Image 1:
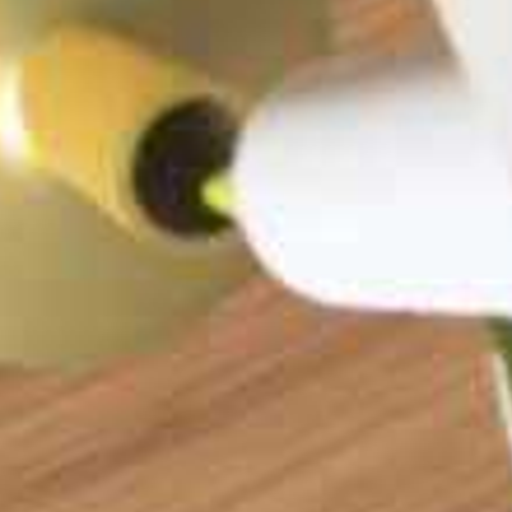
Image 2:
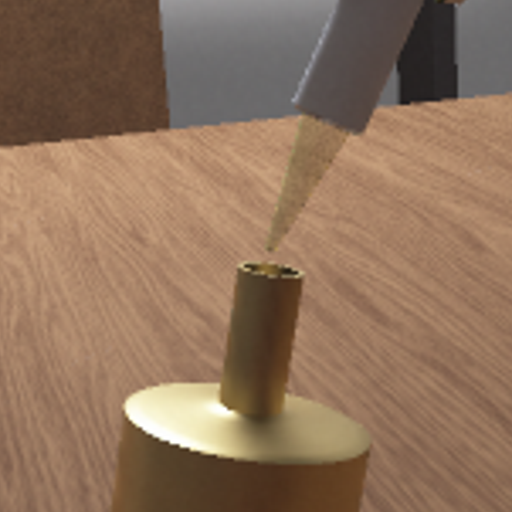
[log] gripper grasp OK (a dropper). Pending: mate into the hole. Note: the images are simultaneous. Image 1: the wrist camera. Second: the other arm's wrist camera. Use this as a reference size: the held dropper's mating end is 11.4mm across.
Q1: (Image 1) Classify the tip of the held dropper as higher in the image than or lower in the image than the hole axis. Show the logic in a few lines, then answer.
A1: Tip at (218, 191), hole at (199, 168)
Gap along the axis ≈ 4.1 mm
Pushed straight in, it lands at (201, 180)
Its miss has a component of 12.3 px toward the bottom of the picture
Scale that way ≈ 11.55 px/mm
Offset = 12.3 / 11.55 = 1.1 mm
=> lower
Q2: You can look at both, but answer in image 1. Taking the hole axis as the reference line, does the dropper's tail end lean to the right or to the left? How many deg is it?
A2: left, 3 degrees
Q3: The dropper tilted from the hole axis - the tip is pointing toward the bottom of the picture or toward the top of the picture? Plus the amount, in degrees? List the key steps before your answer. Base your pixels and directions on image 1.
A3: Tip at (218, 191)
50 mm back along its center line: (453, 169)
If it were straight, that would be at (506, 380)
The difference has a component of 206.6 px toward the top of the picture
At about 15.91 px/mm, that's 206.6 / 15.91 = 13.0 mm
Its tail end leans asin(13.0 / 50) = 15° that way, so its tip points toward the bottom of the picture
=> down, 15 degrees
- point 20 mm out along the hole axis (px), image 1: (290, 226)
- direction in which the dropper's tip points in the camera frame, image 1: [-0.25, 0.19, 0.95]
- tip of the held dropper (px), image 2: (269, 250)
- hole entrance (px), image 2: (271, 269)
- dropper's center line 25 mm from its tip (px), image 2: (315, 147)
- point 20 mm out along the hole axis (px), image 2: (284, 181)
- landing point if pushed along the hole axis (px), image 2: (266, 268)
